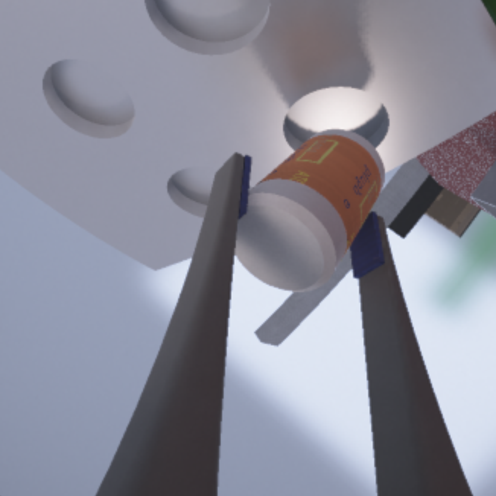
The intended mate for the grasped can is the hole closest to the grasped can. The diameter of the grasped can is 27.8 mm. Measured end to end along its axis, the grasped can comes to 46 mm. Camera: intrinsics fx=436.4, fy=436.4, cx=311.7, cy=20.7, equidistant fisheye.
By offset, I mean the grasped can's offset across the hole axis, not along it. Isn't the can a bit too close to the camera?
No

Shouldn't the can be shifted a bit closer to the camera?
Yes

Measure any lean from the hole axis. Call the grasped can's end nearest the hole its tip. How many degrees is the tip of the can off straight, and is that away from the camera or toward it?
26°, away from the camera

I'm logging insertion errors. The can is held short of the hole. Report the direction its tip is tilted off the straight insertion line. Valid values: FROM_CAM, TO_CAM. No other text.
FROM_CAM

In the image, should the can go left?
Yes

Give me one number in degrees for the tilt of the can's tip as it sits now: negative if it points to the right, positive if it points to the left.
-22°
